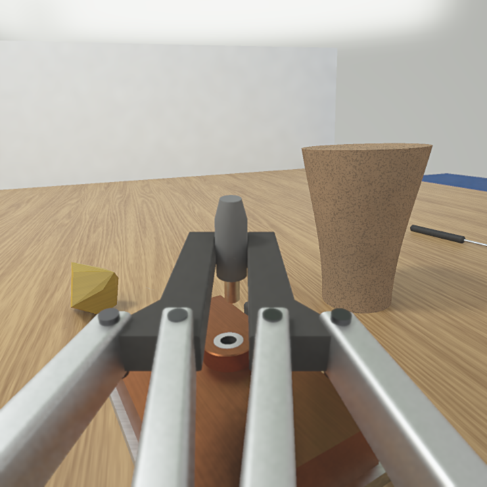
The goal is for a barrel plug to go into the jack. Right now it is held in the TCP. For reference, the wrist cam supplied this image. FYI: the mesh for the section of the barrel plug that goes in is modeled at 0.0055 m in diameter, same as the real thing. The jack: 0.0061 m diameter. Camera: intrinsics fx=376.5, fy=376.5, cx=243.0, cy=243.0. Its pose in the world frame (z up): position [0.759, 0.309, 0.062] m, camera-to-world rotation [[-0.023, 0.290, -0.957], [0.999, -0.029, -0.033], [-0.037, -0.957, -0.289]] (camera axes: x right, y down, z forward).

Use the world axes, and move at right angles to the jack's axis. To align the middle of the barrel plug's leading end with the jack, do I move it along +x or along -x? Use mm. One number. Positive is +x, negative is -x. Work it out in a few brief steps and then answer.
Move right ≈ -2.1 mm, along [-0.08, 1.00, 0.00]
Move to the far side ≈ -1.3 mm, along [-1.00, -0.08, 0.00]
x: -2.1 × -0.08 + -1.3 × -1.0 = 1.5 mm
Final answer: 1.5
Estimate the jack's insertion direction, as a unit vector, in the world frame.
[0.00, 0.00, -1.00]
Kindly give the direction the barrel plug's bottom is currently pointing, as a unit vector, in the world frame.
[-0.16, -0.04, -0.99]
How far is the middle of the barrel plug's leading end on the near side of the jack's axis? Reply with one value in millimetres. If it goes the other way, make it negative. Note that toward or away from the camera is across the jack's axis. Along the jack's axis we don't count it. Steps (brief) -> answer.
Bottom at (232, 300), jack at (228, 340)
Gap along the axis ≈ 15.2 mm
Pushed straight in, it lands at (234, 338)
Its miss has a component of 1.9 px to the far side
Scale that way ≈ 1.44 px/mm
Offset = 1.9 / 1.44 = 1.3 mm
Final answer: -1.3
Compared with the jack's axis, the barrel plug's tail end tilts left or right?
Right
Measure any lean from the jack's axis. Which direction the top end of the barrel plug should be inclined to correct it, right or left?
It should be inclined to the left.
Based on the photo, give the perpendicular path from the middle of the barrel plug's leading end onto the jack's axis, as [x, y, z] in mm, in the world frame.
[1.5, -2.0, 0.0]
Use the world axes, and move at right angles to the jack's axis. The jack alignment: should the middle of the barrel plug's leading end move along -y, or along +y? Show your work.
Move right ≈ -2.1 mm, along [-0.08, 1.00, 0.00]
Move to the far side ≈ -1.3 mm, along [-1.00, -0.08, 0.00]
y: -2.1 × 1.0 + -1.3 × -0.08 = -2.0 mm
Final answer: -y
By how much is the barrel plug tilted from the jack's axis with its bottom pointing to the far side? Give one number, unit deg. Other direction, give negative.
9
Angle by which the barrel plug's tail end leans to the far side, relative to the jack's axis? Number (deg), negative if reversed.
-9
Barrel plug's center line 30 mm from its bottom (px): (231, 223)
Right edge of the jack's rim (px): (236, 339)
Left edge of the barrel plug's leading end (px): (226, 300)
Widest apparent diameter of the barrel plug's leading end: 11 px
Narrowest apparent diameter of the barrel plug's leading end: 6 px
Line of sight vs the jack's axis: 59°
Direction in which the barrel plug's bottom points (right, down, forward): [0.00, 0.90, 0.44]
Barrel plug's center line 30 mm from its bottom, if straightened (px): (228, 218)
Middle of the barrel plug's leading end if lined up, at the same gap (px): (226, 302)
